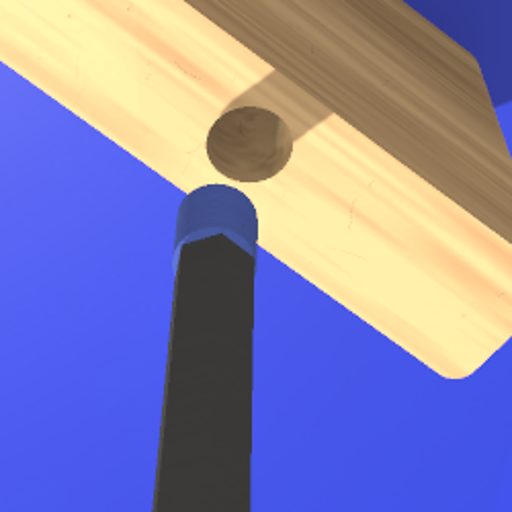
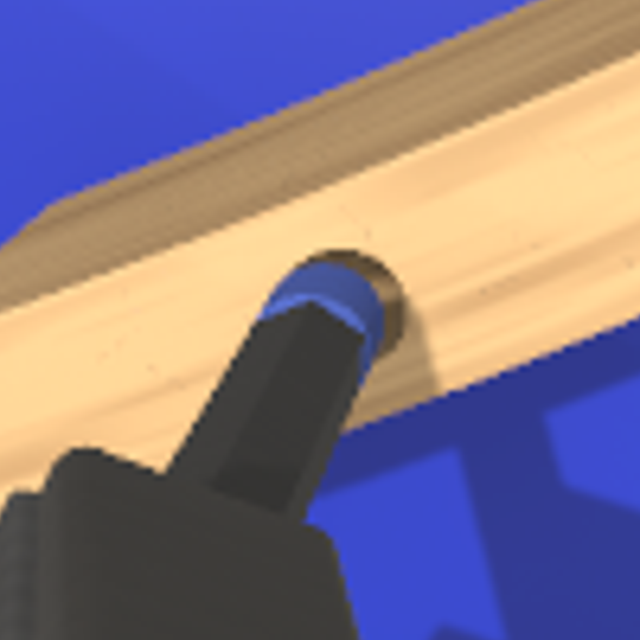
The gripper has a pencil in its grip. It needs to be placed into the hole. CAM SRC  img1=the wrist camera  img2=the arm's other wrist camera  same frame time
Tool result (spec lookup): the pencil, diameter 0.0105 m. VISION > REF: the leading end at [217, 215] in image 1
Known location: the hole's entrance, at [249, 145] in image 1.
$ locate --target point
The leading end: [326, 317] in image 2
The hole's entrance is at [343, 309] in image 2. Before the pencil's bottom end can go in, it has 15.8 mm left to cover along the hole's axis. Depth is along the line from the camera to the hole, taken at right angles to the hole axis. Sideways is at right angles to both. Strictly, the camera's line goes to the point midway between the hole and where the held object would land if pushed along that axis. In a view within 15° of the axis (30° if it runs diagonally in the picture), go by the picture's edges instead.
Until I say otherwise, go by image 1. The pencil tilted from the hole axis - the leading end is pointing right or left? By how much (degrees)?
3 deg right
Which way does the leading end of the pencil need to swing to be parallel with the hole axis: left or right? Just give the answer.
Left
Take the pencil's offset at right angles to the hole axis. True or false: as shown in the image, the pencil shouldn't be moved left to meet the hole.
True
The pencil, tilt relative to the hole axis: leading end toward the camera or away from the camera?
Away
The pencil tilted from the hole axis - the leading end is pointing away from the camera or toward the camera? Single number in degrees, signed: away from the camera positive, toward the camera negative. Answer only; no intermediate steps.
2
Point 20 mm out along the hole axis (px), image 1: [255, 231]
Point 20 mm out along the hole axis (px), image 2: [298, 379]
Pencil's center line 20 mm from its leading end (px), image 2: [291, 387]
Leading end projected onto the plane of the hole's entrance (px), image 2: [360, 265]
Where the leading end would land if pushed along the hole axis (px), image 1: [215, 148]
